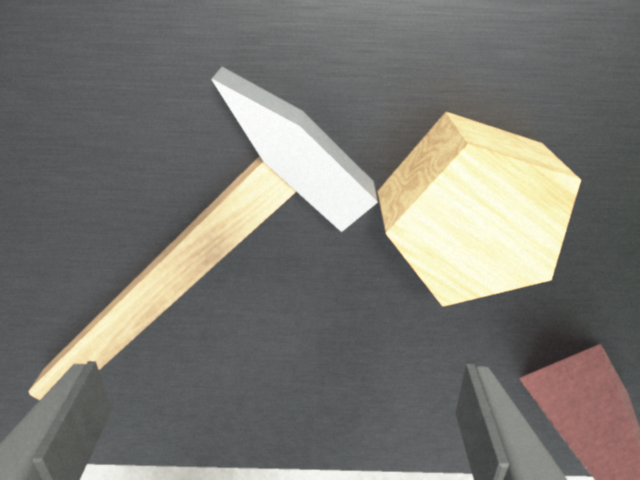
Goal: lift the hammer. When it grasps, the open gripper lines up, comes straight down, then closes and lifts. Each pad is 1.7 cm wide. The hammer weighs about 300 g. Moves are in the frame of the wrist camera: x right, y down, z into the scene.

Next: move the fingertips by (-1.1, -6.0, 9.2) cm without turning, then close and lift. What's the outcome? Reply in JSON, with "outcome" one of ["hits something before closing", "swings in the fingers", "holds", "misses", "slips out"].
{"outcome": "misses"}

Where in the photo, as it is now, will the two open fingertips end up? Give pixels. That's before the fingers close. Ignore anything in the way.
(174, 180) and (371, 181)

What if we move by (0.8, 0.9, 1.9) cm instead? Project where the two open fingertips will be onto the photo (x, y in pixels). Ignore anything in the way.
(163, 395) and (468, 398)

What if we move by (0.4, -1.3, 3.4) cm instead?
(167, 311) and (441, 313)

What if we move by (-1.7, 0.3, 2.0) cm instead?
(76, 376) and (378, 378)
